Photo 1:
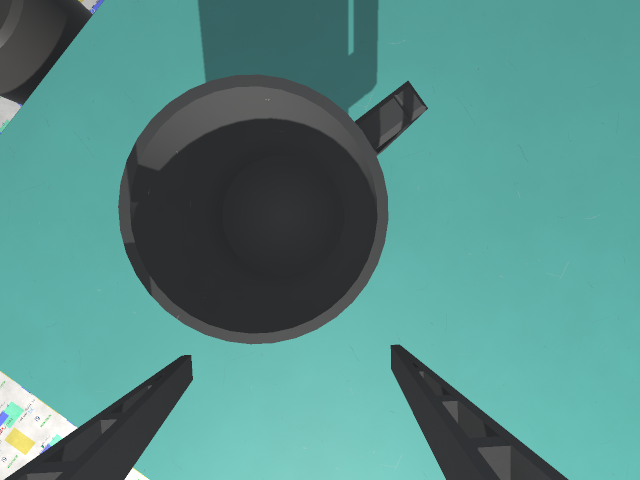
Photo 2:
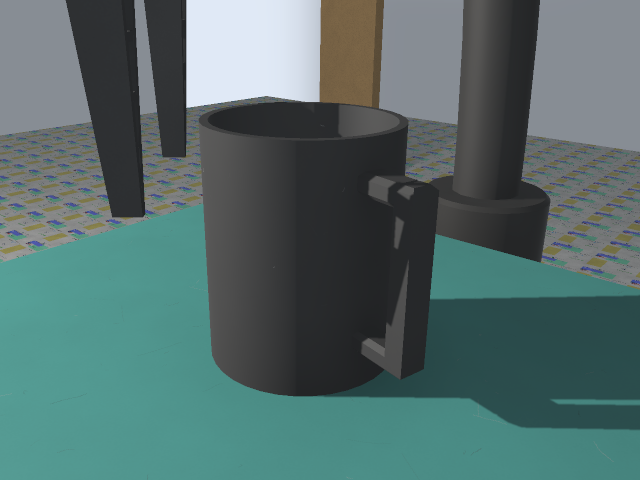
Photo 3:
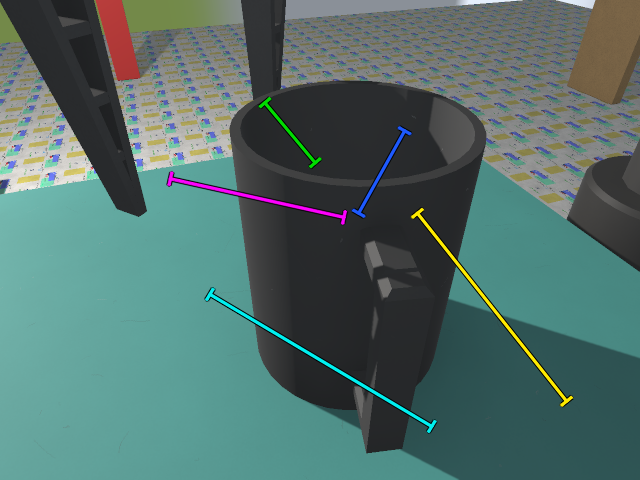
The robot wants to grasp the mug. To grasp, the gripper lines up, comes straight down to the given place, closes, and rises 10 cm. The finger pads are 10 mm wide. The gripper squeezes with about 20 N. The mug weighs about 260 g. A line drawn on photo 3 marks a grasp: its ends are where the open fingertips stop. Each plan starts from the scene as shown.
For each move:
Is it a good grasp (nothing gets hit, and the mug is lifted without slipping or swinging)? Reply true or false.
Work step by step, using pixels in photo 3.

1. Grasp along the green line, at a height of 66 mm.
Open fingertips: (264, 102) and (315, 162)
Way in: a finger hits the mug at (306, 85).
Answer: false

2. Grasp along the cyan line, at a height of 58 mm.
Open fingertips: (209, 294) and (431, 426)
Way in: clear.
The fingers overlap it by 33 mm from their tips.
They only catch its edge, so the first finger pushes it aside.
Answer: false
